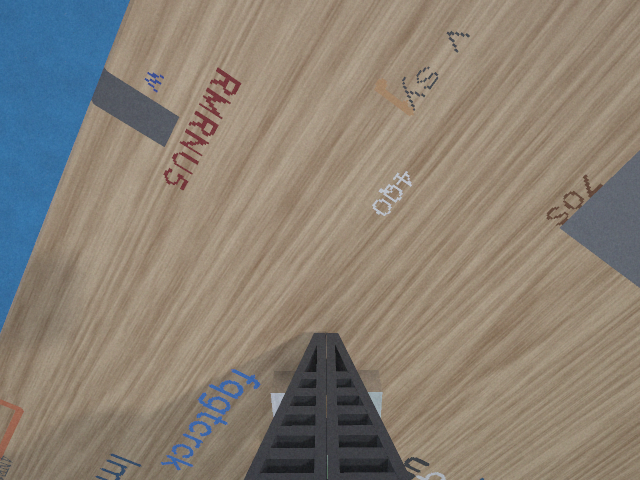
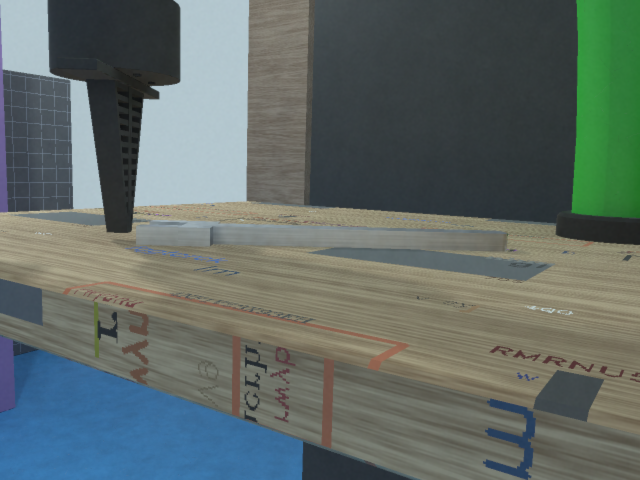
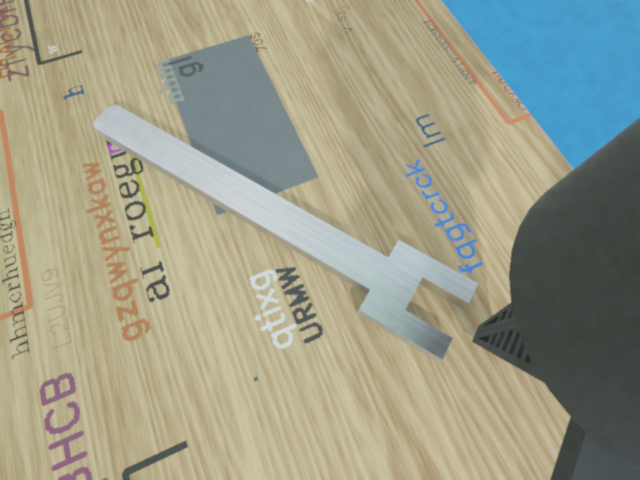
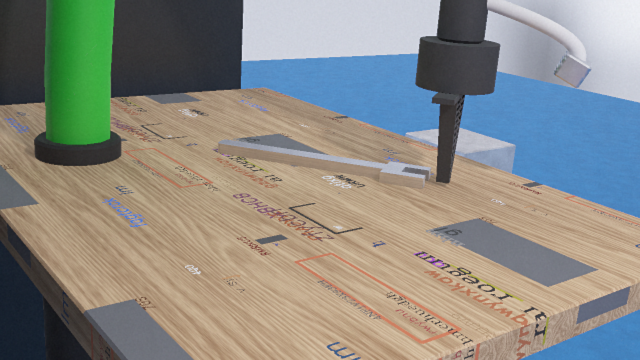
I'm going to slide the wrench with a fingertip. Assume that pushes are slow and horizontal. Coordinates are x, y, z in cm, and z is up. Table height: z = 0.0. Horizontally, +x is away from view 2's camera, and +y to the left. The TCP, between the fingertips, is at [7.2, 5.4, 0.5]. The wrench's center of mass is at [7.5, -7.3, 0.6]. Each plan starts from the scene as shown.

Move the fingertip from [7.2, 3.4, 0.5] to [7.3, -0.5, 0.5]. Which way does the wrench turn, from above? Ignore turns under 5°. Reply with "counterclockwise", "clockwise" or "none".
none

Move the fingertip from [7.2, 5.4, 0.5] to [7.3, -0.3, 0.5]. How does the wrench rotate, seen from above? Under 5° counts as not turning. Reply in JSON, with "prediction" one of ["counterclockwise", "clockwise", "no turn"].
{"prediction": "no turn"}

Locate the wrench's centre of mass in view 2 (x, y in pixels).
[309, 235]

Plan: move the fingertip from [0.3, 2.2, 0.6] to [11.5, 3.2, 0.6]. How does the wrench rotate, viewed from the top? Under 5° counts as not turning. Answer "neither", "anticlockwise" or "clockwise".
clockwise

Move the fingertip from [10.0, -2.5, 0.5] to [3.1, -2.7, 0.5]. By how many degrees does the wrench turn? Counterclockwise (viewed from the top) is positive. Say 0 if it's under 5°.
25

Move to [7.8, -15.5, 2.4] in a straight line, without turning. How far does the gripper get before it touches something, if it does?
About 3.7 cm

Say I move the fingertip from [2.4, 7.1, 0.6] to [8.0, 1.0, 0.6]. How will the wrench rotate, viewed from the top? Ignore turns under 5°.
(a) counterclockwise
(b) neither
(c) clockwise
c

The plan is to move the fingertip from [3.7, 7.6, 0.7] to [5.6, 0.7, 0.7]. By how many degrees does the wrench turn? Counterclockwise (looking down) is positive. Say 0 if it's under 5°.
0

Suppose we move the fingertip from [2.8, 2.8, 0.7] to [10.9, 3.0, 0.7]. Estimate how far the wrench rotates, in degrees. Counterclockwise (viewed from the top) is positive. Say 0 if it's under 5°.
-23

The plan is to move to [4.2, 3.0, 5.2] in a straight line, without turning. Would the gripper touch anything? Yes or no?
No

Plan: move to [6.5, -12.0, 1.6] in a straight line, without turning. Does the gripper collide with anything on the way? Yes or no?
Yes
